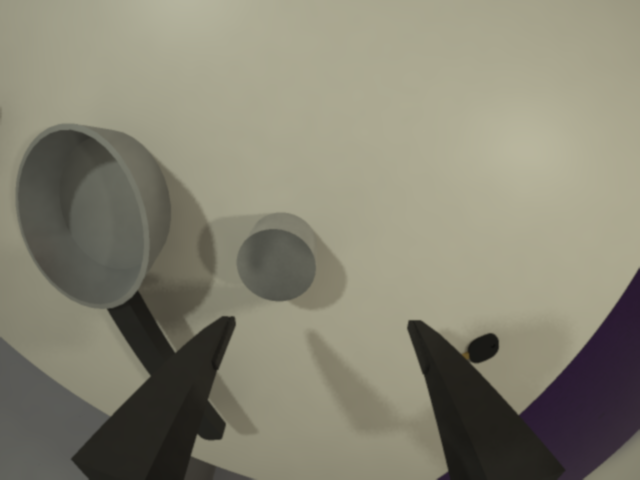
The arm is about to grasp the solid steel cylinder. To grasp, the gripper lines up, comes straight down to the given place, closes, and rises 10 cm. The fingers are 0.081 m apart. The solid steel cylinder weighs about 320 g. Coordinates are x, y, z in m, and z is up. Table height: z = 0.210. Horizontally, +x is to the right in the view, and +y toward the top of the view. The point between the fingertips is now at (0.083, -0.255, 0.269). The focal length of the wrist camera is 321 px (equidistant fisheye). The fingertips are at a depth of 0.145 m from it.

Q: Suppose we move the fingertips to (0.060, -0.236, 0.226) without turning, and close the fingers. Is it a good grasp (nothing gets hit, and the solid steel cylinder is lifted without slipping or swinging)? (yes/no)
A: yes

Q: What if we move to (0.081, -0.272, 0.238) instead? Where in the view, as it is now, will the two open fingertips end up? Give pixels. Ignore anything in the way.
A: (248, 311) and (388, 315)

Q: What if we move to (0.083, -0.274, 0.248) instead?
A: (249, 326) and (394, 329)
